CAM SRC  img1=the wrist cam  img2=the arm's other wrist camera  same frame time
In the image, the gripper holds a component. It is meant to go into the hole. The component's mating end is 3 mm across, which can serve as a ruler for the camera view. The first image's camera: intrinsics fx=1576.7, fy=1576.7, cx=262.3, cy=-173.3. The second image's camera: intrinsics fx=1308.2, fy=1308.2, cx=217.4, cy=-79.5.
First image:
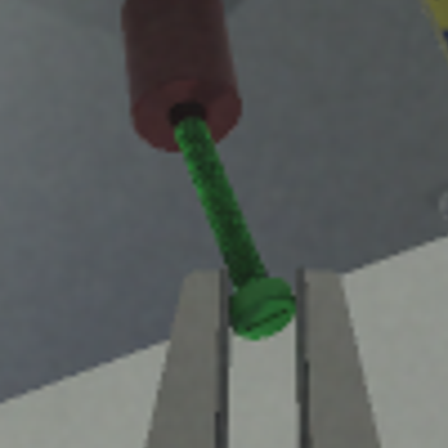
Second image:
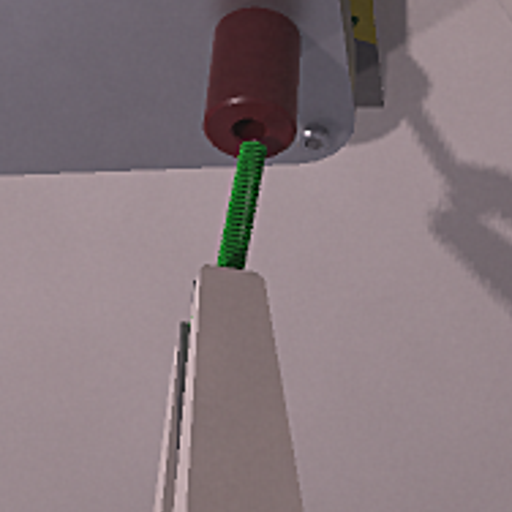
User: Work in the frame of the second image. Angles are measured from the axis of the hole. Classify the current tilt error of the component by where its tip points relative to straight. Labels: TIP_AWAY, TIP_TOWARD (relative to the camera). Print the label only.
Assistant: TIP_TOWARD

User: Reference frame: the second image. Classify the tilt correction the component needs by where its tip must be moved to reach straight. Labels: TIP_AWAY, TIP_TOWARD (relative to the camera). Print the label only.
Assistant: TIP_AWAY

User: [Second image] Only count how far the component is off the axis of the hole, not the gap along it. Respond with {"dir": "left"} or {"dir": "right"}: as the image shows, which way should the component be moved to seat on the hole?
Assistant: {"dir": "left"}

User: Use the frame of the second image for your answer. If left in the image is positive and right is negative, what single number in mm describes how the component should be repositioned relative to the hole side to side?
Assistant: +0.7 mm

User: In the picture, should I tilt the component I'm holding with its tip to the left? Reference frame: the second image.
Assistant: Yes

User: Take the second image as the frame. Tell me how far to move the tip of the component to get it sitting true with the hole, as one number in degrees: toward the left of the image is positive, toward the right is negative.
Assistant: 5.9°

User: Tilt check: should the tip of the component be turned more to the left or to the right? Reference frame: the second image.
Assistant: left
